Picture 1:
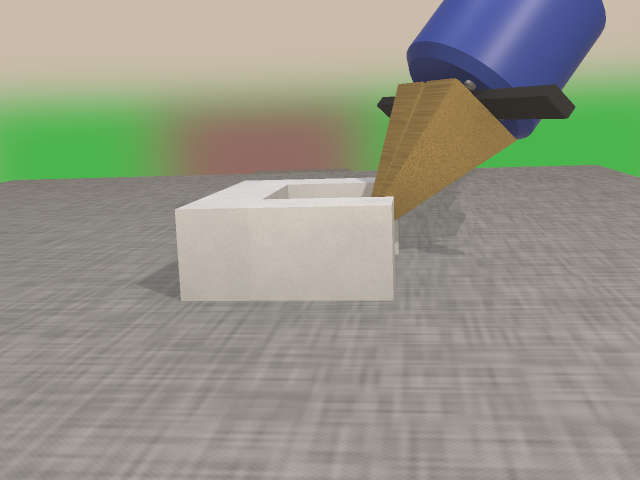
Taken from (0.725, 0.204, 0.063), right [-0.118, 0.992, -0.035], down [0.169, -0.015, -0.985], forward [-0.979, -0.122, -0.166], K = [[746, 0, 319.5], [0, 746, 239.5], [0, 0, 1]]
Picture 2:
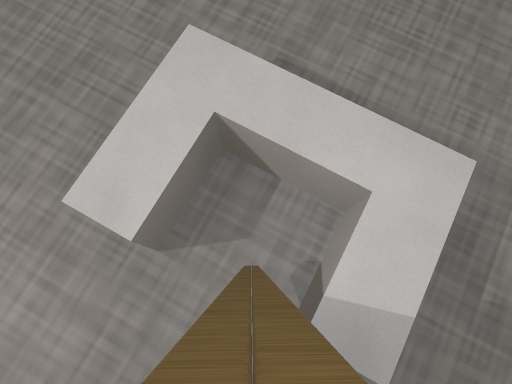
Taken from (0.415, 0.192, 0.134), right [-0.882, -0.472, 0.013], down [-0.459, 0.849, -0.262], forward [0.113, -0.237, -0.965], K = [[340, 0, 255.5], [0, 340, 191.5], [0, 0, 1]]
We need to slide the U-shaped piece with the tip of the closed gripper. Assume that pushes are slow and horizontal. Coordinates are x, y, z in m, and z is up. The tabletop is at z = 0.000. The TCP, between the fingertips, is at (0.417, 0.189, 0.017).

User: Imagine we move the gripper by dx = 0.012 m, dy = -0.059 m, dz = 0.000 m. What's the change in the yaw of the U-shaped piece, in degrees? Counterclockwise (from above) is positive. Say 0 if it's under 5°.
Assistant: 0

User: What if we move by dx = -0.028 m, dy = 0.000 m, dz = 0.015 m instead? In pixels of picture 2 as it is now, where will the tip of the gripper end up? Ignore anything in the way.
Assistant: (338, 319)

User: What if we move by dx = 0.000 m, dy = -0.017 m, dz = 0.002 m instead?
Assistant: (275, 227)

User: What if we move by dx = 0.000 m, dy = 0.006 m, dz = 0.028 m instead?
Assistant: (239, 292)
